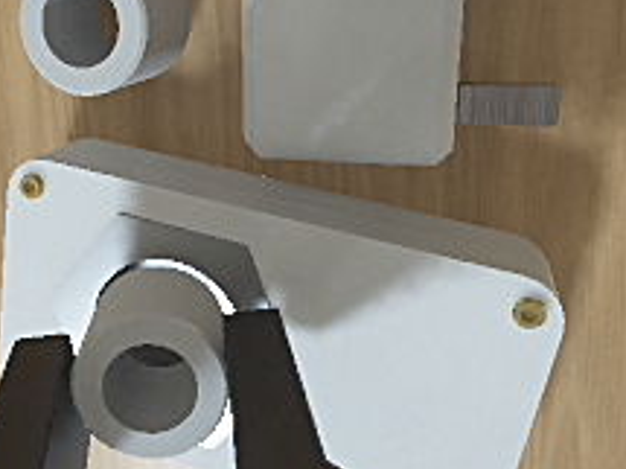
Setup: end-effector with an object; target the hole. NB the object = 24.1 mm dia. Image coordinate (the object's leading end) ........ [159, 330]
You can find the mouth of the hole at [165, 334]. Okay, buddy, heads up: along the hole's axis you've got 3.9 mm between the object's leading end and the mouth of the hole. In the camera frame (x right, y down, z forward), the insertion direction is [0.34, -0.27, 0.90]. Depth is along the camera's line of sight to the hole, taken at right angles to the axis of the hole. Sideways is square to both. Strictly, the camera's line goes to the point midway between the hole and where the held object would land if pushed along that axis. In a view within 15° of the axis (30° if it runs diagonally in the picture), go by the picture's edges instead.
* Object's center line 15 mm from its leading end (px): [153, 366]
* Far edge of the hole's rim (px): [124, 383]
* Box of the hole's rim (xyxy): [93, 259, 242, 406]
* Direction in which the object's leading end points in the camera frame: [0.04, -0.22, 0.97]
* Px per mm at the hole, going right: 5.4
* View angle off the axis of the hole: 34 deg
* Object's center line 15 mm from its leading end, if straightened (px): [125, 369]
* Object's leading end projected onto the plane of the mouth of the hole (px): [166, 320]
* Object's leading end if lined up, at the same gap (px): [157, 343]
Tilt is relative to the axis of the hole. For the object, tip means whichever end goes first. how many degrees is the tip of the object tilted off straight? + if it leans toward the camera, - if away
-14°
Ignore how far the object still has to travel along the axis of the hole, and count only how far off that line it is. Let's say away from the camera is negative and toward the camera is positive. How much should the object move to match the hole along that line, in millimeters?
-2 mm
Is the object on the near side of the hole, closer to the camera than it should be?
Yes
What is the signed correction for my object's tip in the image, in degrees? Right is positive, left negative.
12°
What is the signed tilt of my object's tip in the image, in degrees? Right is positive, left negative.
-12°
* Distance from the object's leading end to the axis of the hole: 3 mm
